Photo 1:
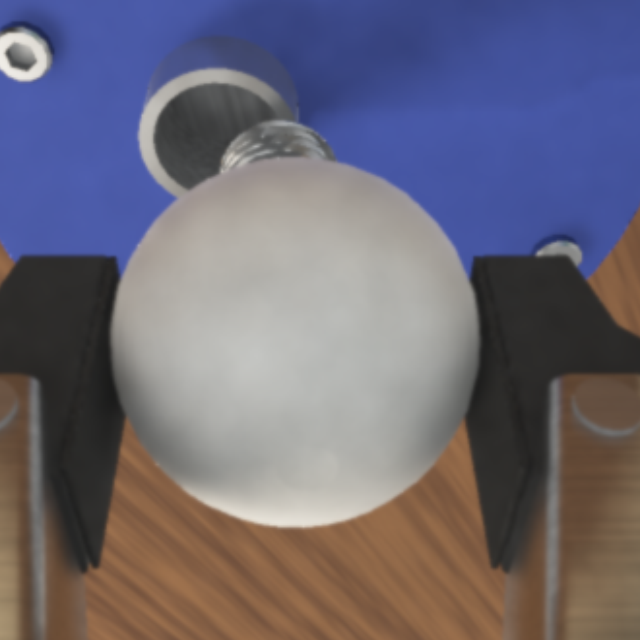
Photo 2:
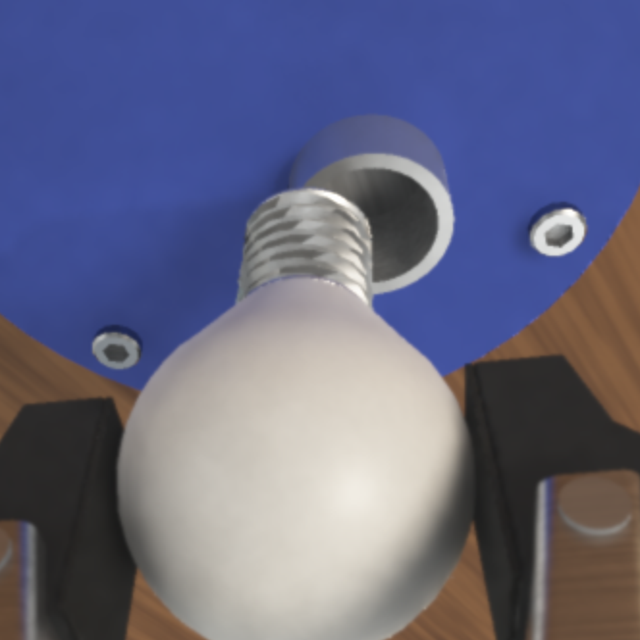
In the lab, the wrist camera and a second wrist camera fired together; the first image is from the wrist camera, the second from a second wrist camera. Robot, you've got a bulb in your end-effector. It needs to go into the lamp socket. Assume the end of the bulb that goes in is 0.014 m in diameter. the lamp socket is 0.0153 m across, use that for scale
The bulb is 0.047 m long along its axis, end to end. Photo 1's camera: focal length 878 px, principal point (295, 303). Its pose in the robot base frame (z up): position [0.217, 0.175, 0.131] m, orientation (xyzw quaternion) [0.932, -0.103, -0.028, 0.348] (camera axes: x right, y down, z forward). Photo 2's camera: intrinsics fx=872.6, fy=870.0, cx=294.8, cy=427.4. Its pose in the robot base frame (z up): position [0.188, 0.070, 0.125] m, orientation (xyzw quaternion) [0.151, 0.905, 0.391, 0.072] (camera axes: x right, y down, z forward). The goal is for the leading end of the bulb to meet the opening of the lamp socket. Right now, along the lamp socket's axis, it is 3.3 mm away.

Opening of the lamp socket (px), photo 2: (370, 228)
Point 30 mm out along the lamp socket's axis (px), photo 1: (204, 315)
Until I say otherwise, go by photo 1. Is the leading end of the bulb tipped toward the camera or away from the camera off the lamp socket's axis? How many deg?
Away, 7°
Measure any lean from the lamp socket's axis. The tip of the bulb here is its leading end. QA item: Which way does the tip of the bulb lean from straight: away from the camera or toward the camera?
The tip leans 7° away from the camera.
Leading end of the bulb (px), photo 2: (307, 235)
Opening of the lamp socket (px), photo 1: (219, 143)
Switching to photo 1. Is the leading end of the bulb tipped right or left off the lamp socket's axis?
Left
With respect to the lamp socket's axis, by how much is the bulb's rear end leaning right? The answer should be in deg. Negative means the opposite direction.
2
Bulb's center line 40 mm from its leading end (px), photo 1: (301, 403)
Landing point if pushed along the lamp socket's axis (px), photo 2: (307, 218)
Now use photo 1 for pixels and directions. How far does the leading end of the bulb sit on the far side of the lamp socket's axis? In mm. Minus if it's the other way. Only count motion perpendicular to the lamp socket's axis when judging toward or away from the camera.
1.7
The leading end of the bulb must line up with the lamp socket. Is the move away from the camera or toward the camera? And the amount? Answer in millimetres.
Toward, 1.7 mm
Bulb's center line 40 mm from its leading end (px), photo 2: (292, 564)
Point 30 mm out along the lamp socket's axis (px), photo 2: (385, 421)
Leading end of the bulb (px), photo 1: (278, 173)
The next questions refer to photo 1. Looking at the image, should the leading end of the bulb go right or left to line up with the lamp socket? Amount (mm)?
Left, 6.9 mm
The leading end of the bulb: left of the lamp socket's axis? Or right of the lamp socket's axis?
Right
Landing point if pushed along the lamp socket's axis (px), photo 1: (278, 158)
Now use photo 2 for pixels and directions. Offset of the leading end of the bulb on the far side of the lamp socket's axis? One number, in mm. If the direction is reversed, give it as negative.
-1.8
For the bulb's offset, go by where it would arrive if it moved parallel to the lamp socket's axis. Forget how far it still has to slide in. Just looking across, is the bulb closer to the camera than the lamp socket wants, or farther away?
closer
